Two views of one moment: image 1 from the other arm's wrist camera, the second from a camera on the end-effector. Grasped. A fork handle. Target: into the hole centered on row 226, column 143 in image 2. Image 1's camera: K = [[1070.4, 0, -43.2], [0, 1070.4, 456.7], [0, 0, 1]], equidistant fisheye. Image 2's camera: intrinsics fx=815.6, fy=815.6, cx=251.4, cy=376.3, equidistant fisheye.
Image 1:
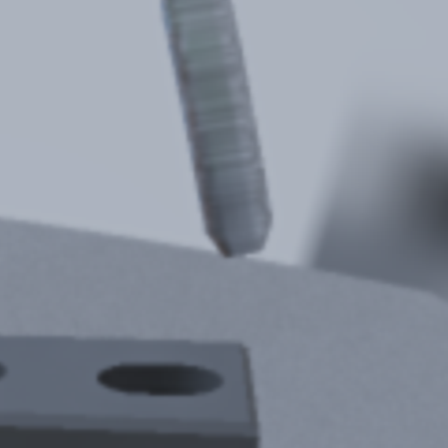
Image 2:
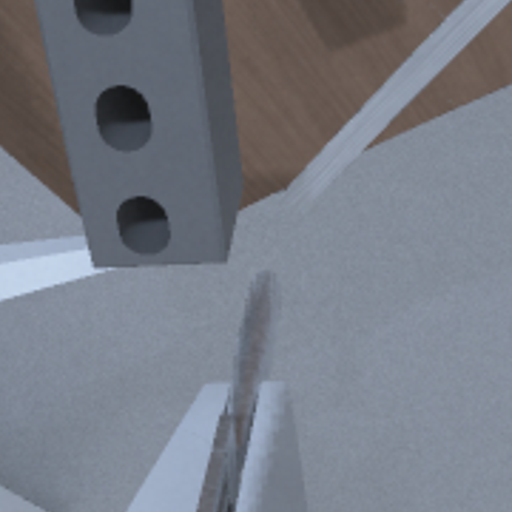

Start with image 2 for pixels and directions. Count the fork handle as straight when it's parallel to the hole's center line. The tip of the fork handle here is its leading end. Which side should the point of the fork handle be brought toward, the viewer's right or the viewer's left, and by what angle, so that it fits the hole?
The viewer's left, 3°
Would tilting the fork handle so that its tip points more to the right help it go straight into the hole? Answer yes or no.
no
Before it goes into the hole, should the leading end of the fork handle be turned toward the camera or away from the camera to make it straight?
toward
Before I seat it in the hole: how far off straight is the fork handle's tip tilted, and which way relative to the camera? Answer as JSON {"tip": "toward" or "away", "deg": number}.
{"tip": "away", "deg": 10}
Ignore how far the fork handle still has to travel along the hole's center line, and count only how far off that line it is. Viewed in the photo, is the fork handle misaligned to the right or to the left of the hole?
Right
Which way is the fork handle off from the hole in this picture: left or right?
right
